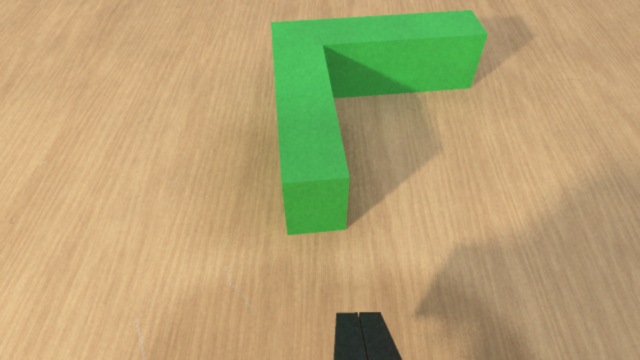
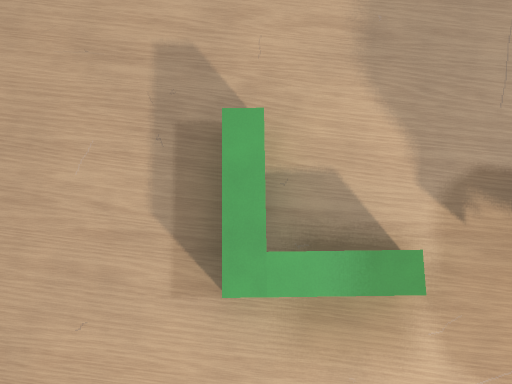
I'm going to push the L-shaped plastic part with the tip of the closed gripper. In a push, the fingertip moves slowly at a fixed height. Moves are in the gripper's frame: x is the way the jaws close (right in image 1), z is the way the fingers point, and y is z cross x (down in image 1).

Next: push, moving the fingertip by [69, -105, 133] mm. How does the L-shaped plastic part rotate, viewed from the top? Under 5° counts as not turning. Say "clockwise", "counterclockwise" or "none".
counterclockwise

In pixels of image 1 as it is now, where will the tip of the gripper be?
[465, 7]

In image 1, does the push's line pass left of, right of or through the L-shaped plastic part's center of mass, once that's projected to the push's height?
Right of it

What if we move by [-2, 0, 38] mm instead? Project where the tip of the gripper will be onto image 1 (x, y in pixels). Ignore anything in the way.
[340, 278]
